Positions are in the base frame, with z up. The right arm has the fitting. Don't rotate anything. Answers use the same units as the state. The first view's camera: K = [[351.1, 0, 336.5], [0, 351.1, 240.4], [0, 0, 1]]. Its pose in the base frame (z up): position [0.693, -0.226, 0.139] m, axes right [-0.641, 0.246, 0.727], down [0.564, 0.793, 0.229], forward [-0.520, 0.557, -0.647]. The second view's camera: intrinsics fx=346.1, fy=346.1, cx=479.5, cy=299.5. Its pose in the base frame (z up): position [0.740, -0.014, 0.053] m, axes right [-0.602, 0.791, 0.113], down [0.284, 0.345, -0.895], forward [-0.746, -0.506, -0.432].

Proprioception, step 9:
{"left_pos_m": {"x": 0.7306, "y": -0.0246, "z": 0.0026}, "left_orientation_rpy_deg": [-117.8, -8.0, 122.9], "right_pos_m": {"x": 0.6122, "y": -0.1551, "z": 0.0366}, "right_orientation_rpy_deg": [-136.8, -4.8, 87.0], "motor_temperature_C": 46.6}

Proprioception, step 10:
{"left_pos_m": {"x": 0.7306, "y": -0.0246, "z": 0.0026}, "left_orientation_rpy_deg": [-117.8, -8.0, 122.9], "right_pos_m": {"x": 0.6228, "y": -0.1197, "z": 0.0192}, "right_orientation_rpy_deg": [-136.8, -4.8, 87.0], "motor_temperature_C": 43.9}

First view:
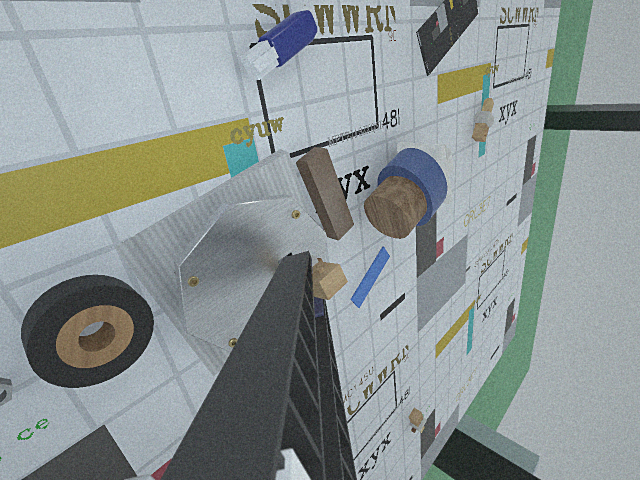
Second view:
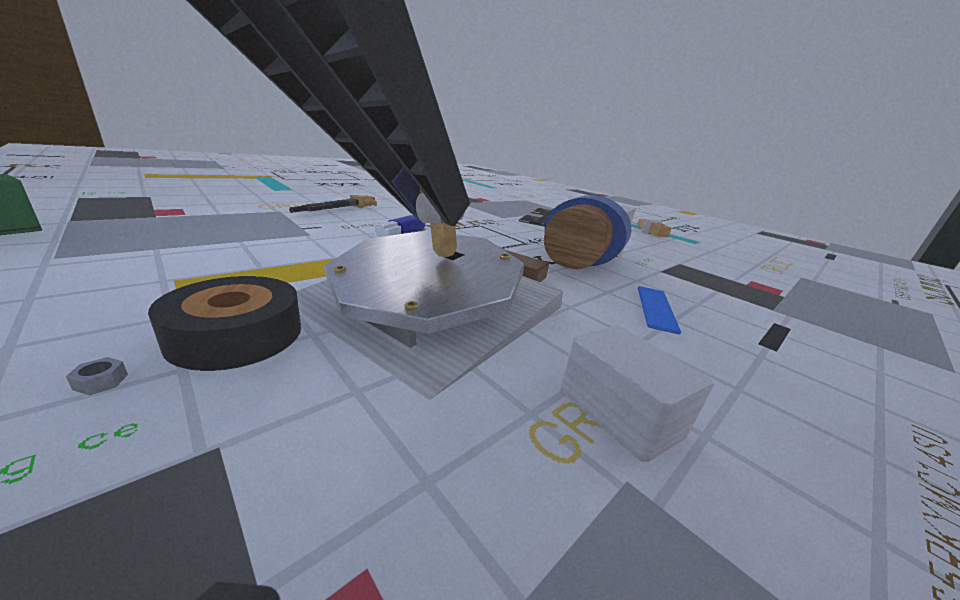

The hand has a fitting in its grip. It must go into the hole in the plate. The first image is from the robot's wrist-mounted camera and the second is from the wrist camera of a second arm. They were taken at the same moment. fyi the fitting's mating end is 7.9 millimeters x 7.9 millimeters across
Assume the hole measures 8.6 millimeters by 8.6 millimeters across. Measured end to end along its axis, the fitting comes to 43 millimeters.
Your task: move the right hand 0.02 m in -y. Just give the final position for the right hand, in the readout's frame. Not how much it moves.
{"x": 0.6228, "y": -0.1397, "z": 0.0192}
